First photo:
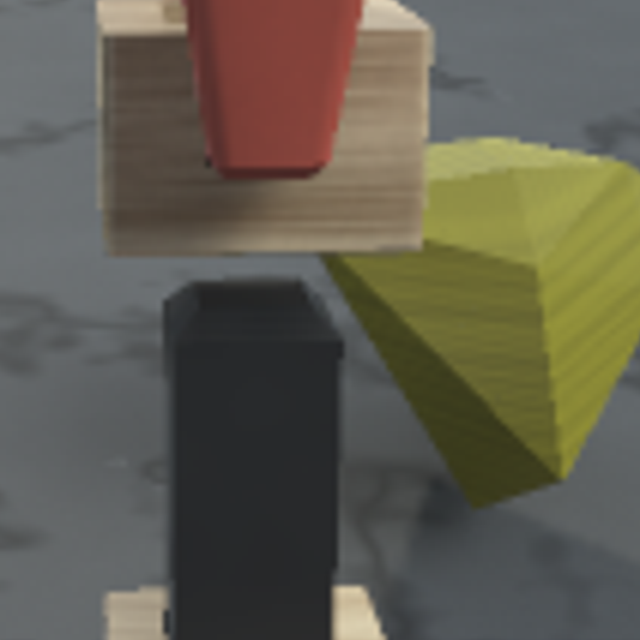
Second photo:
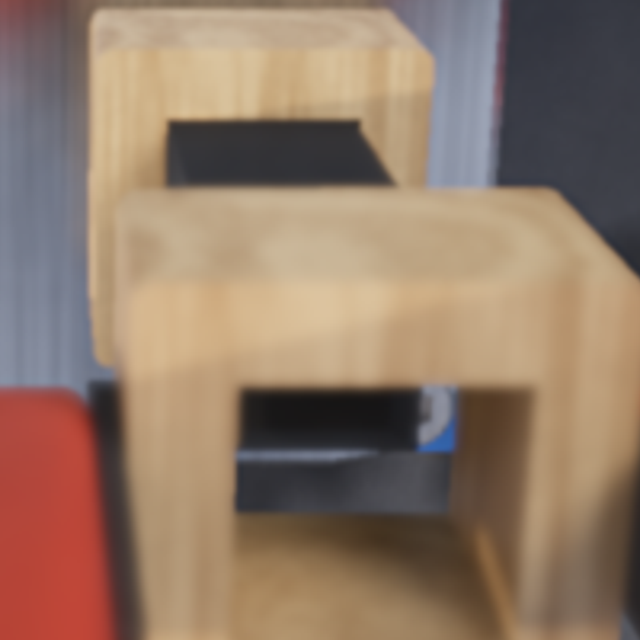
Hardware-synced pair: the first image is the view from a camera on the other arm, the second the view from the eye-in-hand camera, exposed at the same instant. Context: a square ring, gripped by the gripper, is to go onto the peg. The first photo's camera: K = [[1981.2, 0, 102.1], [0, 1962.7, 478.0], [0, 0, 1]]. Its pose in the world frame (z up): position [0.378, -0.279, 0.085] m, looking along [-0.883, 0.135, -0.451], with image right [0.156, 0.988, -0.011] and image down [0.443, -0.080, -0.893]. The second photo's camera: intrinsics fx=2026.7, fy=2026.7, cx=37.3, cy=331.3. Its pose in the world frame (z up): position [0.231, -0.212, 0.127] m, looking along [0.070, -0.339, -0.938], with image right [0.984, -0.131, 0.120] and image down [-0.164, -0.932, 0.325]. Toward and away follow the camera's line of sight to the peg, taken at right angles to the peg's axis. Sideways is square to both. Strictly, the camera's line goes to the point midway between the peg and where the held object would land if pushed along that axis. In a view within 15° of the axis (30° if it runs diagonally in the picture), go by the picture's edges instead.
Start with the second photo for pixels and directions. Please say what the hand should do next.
It's lined up and straight, so guide it straight on.

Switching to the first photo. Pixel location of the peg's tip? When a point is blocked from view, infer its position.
[250, 292]

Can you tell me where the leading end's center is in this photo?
[250, 221]

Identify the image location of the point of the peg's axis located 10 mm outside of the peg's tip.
[252, 151]

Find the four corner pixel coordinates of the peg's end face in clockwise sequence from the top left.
[192, 280], [298, 278], [311, 305], [199, 307]

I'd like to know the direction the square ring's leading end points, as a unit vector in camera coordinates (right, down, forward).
[0.01, 0.94, 0.34]

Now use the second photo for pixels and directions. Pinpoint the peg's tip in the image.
[316, 359]

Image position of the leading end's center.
[330, 397]

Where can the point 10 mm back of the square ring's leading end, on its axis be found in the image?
[362, 480]

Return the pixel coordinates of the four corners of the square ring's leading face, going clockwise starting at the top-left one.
[117, 188], [564, 187], [529, 591], [111, 592]

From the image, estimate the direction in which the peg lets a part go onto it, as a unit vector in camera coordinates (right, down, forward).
[0.00, -0.33, 0.95]

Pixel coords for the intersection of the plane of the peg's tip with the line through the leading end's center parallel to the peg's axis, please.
[316, 360]

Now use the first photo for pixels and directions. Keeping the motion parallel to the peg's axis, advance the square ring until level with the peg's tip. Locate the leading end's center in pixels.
[250, 292]
